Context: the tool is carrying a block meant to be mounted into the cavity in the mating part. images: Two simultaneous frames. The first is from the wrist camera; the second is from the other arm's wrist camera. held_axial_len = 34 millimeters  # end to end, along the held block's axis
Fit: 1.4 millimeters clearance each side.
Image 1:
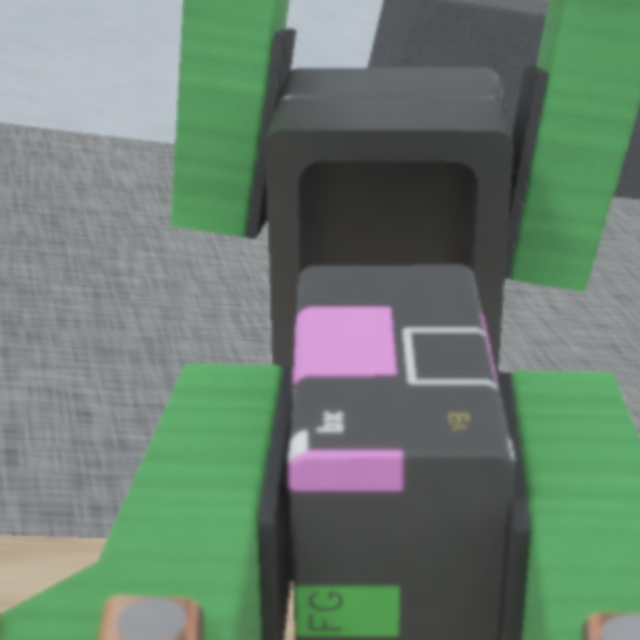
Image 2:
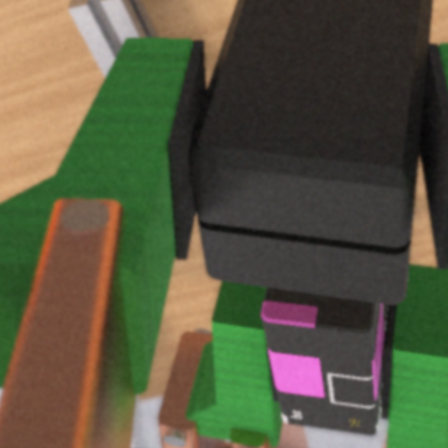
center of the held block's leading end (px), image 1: [384, 377]

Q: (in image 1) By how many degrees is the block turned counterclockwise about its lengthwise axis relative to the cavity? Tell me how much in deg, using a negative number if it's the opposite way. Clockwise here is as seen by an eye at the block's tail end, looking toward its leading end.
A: 0
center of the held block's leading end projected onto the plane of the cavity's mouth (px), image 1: [387, 294]

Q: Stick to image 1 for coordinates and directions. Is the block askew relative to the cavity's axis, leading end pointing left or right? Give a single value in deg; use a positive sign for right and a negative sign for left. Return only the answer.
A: -3

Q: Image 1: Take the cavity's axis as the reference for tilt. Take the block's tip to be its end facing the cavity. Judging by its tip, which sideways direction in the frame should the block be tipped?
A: Right
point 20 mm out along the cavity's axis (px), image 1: [382, 361]
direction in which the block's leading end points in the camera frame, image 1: [0.03, -0.50, 0.87]
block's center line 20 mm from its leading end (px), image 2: [334, 322]

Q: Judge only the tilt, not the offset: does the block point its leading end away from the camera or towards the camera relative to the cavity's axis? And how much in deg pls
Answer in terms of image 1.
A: 0°

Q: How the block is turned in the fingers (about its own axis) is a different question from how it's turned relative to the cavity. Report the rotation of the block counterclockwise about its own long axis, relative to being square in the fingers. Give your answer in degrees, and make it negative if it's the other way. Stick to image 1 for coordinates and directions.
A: 0

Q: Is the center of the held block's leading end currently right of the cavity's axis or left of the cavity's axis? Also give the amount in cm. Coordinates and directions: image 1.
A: 0.02 cm right
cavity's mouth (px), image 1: [386, 278]
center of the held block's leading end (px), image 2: [326, 255]
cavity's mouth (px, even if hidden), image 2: [321, 187]
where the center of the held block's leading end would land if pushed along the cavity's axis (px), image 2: [325, 177]

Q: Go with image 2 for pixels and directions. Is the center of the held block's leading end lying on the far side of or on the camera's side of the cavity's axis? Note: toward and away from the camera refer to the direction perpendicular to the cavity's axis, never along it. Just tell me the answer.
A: far side

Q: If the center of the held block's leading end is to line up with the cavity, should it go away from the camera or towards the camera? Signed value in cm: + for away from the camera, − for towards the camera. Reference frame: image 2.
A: -0.20
